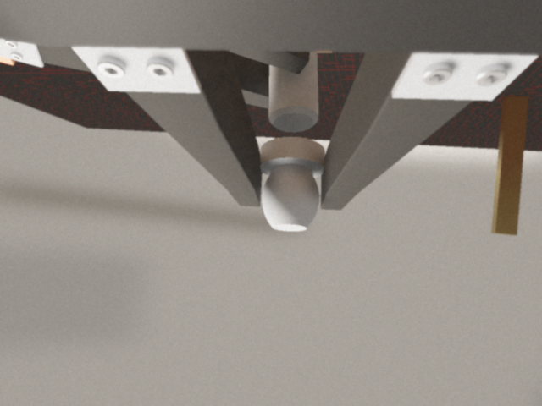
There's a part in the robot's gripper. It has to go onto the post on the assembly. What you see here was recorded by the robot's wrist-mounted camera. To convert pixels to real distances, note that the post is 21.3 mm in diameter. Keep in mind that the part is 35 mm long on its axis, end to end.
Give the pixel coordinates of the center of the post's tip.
[293, 123]
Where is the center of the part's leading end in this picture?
[292, 150]
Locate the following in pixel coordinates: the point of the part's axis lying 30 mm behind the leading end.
[289, 216]
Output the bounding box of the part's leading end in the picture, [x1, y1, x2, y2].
[260, 136, 324, 161]
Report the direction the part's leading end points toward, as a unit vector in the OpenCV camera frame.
[0.05, -0.97, 0.25]
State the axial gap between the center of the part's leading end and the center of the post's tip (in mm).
10 mm
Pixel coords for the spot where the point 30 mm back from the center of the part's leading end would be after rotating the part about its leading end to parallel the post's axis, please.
[293, 216]
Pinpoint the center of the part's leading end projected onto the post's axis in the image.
[293, 144]
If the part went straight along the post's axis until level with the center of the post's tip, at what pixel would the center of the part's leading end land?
[292, 129]
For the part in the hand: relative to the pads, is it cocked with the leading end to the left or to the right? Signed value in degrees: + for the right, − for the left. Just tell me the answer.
0
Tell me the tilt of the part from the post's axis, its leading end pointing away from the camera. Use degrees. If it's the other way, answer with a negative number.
-1
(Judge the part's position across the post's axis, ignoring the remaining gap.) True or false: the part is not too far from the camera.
False
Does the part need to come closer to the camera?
Yes.
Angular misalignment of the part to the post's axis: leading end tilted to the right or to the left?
right
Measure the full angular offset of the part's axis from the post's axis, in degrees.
3°
